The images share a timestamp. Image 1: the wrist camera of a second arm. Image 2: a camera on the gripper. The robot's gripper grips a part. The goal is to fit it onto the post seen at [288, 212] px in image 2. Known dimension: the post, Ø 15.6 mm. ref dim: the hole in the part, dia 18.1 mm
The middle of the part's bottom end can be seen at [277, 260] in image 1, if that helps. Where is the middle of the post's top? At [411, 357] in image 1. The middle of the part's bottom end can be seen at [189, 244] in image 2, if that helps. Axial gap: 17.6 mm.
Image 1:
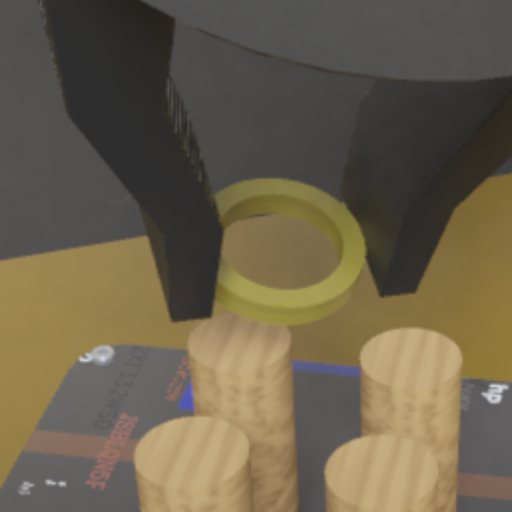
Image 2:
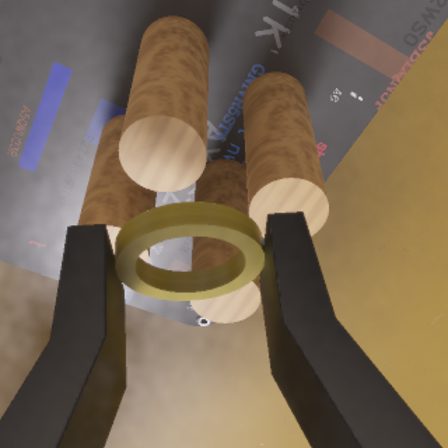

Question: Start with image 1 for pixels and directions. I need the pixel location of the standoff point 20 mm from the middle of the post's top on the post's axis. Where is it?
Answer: [412, 248]
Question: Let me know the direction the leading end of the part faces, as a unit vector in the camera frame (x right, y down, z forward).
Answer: [-0.27, 0.60, 0.76]
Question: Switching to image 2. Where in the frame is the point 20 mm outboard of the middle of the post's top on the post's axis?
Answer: [298, 281]
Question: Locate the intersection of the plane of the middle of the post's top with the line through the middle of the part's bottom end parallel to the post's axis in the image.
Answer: [192, 183]
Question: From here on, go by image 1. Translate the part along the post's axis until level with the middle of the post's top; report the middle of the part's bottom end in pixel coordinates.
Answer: [282, 356]
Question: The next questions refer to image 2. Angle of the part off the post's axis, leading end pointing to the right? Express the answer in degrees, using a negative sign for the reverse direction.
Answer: -4
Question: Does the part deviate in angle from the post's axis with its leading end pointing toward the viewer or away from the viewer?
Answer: toward
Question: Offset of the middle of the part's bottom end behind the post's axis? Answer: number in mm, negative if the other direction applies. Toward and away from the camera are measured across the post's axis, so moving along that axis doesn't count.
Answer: -7
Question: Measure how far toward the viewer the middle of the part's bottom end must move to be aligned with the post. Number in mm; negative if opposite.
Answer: -7
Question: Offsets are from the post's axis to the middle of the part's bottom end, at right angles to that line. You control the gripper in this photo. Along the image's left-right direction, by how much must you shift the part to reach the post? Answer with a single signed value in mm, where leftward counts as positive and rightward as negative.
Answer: -18 mm
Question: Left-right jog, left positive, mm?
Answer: -18 mm
